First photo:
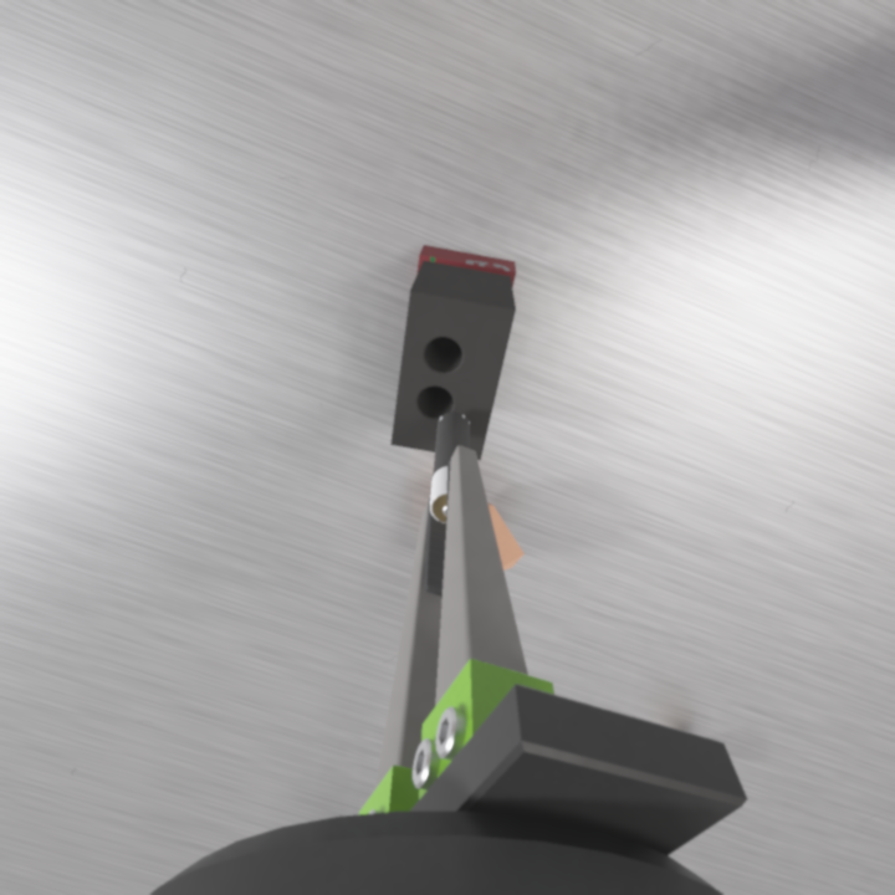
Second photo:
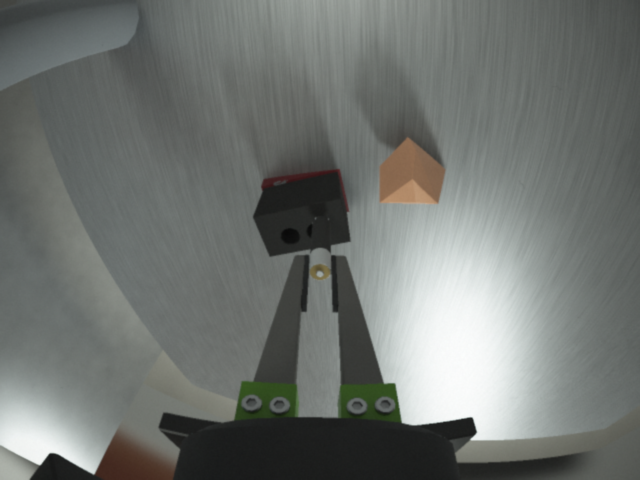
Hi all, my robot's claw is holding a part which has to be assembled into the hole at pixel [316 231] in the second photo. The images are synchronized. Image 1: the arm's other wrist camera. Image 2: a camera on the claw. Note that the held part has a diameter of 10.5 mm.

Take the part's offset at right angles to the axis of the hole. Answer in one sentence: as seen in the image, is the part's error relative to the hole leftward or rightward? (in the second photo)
Its error is rightward.

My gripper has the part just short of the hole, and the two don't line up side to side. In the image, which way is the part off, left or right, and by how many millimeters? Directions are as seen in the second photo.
Right, 3.1 mm

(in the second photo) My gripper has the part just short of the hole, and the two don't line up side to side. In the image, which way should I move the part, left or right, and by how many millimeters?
Left, 3.1 mm

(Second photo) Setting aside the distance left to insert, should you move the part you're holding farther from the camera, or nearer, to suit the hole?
Farther

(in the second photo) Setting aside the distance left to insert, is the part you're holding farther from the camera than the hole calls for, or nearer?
Nearer

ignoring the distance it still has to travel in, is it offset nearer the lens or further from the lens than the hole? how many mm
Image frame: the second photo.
nearer the lens, 8.1 mm

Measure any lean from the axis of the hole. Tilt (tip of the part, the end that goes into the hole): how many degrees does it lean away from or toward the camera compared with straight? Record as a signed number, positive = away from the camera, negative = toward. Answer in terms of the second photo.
2°

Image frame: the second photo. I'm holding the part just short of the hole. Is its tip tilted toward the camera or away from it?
Away from the camera.

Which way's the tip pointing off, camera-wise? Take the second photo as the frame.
Away from the camera.
